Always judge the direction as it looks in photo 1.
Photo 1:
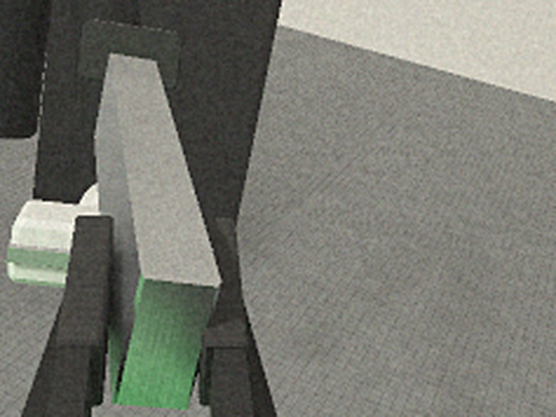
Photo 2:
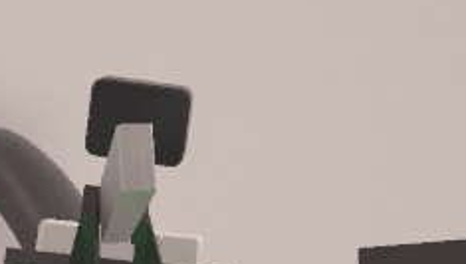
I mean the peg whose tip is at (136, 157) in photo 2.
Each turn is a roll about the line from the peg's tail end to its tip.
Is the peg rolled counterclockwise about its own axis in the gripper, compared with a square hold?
No
